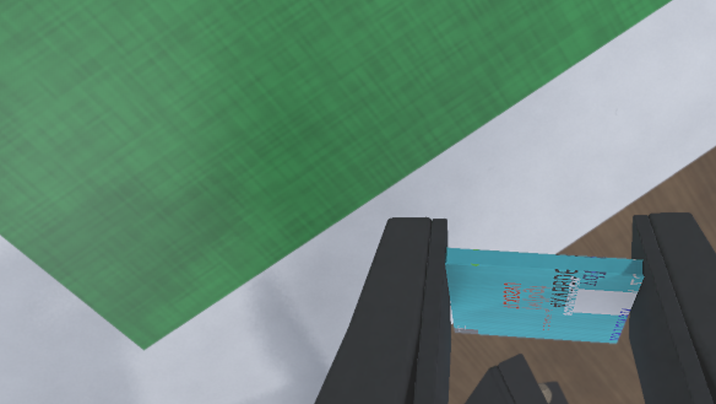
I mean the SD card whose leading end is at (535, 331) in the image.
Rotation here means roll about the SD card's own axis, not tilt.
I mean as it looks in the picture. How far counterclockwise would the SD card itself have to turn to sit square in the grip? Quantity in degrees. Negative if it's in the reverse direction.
5

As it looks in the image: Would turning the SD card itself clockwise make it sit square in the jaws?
no
